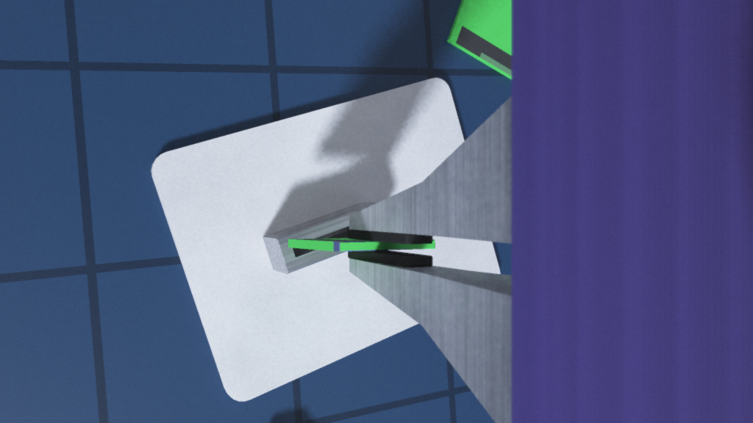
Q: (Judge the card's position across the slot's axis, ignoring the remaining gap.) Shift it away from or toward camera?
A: Away

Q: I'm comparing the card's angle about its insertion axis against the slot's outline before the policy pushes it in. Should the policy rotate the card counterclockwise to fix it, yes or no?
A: Yes.

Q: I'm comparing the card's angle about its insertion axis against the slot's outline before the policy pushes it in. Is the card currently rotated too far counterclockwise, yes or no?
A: No.

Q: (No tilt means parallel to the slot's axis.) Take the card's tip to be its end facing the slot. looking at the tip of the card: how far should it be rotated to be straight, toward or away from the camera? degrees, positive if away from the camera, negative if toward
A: +2°

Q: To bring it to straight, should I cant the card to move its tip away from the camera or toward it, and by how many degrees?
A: Tip away from the camera, 2°

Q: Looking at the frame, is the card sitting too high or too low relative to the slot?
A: Too low

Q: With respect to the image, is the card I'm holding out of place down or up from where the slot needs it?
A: down
